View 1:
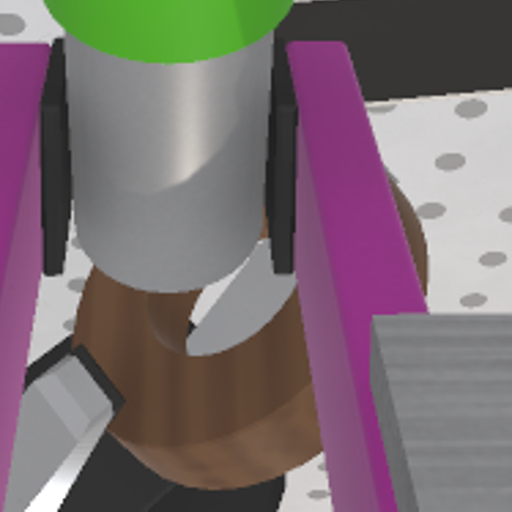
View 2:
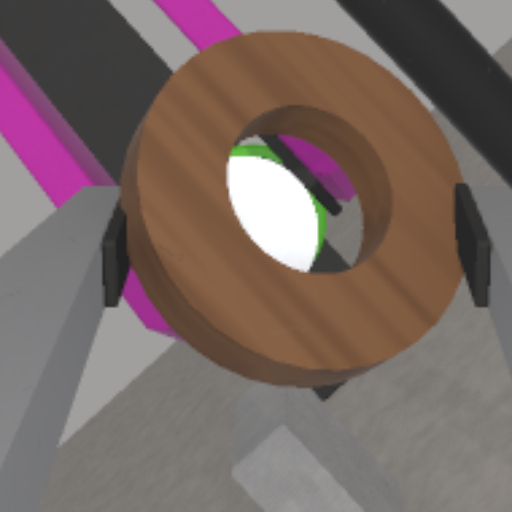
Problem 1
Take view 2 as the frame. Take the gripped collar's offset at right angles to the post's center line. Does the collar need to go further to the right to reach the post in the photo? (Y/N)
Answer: N
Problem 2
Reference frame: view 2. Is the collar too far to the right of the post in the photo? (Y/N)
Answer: Y
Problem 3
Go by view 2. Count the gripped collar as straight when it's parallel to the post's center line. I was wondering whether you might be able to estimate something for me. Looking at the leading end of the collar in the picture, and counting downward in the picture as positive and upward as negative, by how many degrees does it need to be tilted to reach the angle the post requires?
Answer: -23°
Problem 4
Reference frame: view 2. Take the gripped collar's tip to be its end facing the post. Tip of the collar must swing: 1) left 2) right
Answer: 2
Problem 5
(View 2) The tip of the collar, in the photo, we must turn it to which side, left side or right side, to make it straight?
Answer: right
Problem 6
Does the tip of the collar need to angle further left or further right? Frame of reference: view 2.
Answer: Further right
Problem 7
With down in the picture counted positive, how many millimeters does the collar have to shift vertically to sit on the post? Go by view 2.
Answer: 3.3 mm
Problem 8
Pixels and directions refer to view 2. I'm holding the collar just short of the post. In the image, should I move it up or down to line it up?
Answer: down
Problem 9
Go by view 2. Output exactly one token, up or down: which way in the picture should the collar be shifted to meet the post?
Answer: down
